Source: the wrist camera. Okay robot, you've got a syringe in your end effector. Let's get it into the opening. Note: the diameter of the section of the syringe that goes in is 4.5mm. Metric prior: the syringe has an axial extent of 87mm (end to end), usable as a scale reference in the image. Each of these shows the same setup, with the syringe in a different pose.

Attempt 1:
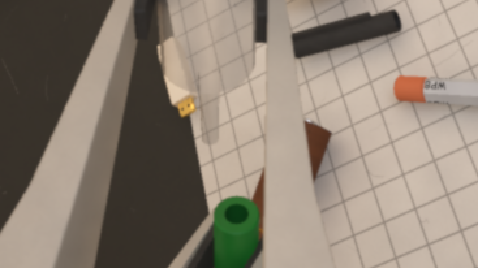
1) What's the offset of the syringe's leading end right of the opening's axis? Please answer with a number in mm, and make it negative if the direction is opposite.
-5.7
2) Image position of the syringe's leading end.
(210, 138)
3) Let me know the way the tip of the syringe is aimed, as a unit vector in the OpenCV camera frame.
[-0.02, 0.84, 0.54]

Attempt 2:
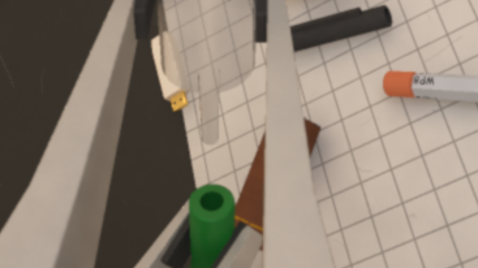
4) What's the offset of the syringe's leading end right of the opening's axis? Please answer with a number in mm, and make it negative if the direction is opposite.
0.0
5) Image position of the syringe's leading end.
(210, 138)
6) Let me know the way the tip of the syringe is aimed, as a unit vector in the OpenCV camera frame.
[-0.02, 0.84, 0.54]

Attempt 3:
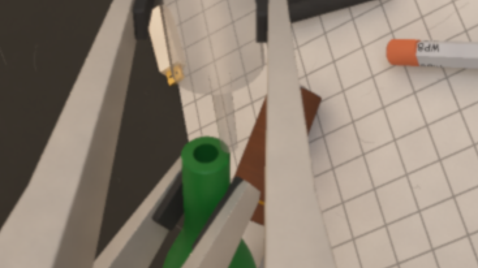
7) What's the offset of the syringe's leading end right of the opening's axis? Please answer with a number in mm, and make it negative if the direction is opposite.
5.1
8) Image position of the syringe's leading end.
(229, 146)
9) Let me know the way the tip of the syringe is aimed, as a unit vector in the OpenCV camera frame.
[0.08, 0.87, 0.48]

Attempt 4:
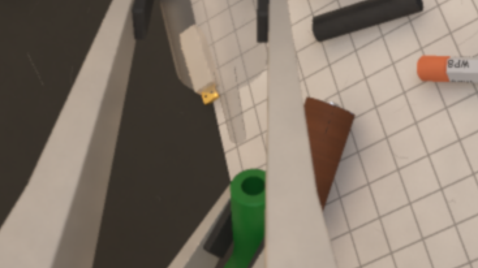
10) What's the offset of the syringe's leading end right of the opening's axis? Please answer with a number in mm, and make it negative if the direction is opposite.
-2.8
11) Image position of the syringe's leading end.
(238, 137)
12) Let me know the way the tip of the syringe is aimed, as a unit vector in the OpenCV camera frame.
[0.12, 0.83, 0.54]

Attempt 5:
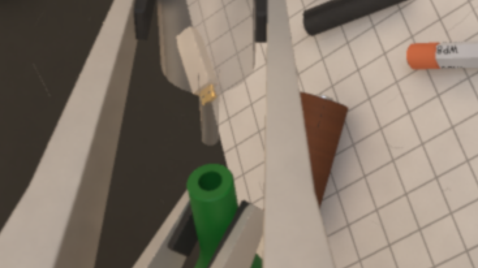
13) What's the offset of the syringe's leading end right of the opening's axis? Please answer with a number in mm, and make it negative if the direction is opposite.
1.8
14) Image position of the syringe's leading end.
(210, 138)
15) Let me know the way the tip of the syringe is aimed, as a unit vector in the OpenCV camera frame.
[-0.02, 0.84, 0.54]

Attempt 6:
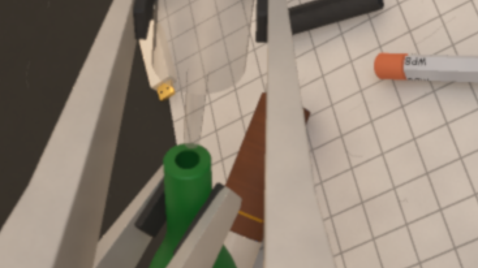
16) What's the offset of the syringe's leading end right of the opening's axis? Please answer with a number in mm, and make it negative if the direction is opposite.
1.1
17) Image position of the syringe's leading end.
(191, 142)
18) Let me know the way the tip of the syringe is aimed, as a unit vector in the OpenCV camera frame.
[-0.11, 0.85, 0.51]

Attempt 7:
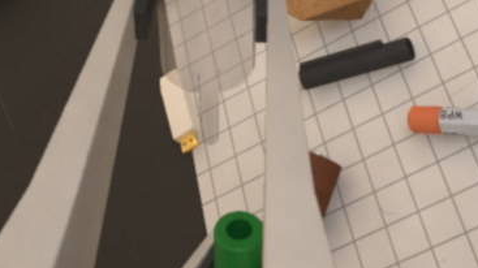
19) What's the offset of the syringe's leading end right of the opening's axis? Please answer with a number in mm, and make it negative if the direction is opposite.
-6.1
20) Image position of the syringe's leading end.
(210, 138)
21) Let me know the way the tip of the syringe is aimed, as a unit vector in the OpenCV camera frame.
[-0.02, 0.84, 0.54]

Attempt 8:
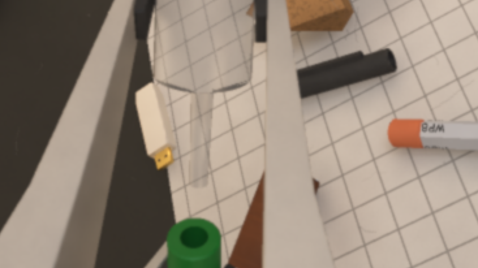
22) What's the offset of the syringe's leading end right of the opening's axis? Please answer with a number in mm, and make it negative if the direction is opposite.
1.0
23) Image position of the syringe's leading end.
(198, 183)
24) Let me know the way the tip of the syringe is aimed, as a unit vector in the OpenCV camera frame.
[-0.05, 0.98, 0.17]
